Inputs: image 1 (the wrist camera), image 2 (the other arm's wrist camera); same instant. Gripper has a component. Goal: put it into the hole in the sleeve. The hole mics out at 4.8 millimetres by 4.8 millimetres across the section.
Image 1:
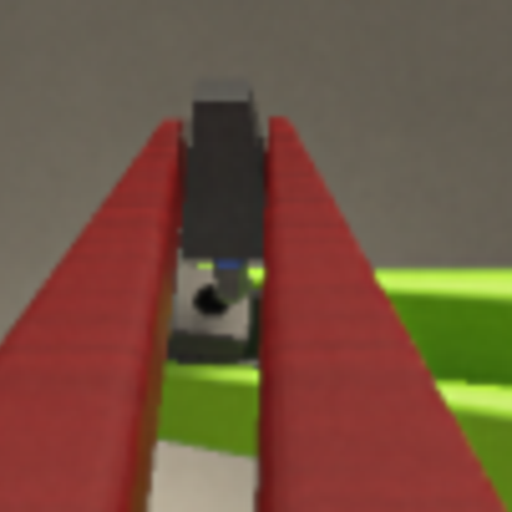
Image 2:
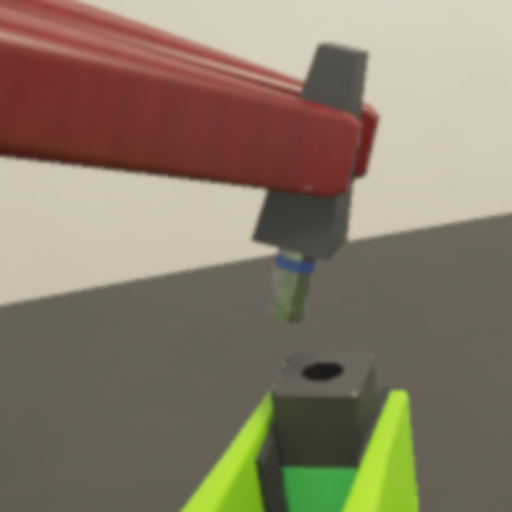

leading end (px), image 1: [232, 291]
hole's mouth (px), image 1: [212, 301]
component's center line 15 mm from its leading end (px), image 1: [227, 196]
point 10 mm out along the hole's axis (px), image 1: [222, 258]
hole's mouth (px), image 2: [322, 371]
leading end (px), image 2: [284, 316]
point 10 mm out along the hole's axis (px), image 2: [313, 290]
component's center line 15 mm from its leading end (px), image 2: [312, 183]
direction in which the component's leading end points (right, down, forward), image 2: [-0.25, 0.94, 0.22]
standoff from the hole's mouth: 8 mm
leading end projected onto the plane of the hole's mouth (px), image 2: [292, 378]
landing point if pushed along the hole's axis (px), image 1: [223, 323]
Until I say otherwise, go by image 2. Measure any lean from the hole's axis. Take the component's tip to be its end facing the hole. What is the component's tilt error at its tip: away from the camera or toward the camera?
The tip is off by 7° toward the camera.
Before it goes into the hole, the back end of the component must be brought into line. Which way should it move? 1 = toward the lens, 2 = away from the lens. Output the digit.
1
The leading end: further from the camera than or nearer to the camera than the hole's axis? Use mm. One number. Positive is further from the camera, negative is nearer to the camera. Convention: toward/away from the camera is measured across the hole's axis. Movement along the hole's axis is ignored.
-1
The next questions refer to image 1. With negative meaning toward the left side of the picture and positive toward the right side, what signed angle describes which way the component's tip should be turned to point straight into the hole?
-13°
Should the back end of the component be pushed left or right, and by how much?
Right, 13°
